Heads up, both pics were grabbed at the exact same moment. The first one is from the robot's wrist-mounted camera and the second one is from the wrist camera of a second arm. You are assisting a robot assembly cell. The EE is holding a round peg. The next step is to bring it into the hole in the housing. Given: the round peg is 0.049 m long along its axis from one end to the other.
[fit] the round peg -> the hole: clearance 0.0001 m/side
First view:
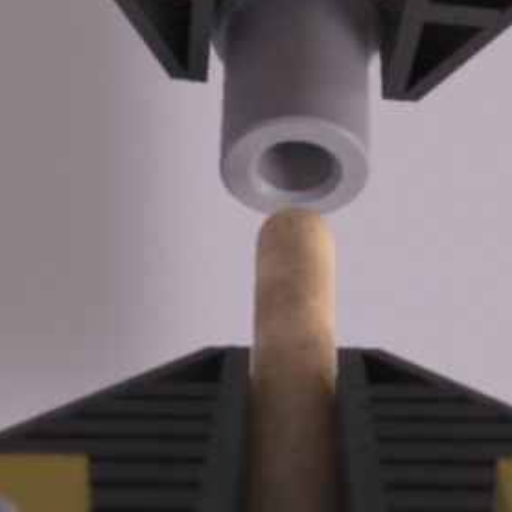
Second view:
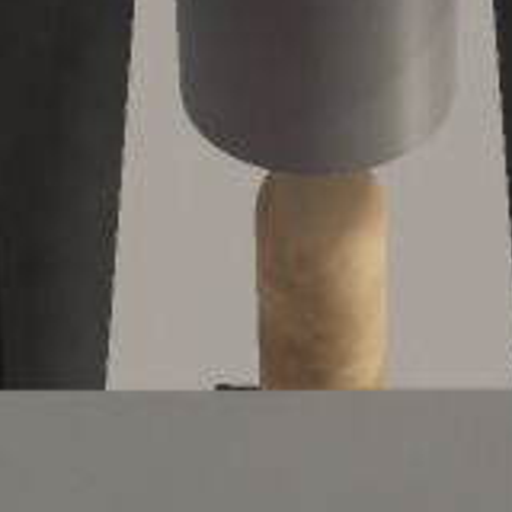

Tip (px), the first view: (295, 216)
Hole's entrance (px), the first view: (295, 172)
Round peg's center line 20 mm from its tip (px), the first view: (293, 397)
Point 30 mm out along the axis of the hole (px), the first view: (293, 443)
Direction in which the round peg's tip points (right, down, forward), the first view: [0.00, -0.81, 0.58]
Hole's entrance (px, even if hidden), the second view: (318, 86)
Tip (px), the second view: (319, 163)
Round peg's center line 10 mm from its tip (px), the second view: (321, 299)
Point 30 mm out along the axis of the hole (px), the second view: (324, 480)
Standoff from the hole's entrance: 5 mm
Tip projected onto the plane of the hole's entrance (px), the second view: (318, 86)
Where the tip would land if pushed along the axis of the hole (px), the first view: (295, 172)
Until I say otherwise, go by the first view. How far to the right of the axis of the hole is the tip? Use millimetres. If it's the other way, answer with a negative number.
0
